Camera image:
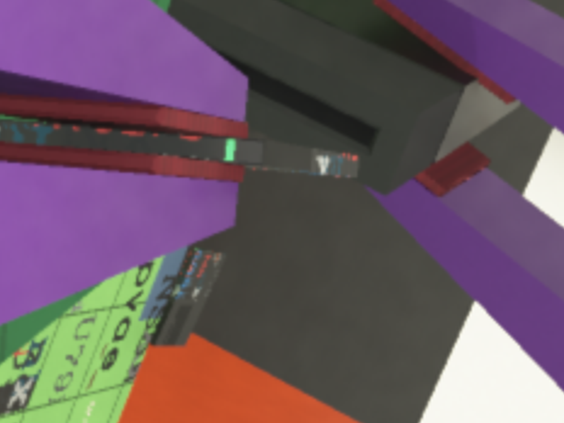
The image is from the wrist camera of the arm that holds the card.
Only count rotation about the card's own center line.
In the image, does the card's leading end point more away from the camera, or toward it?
Away
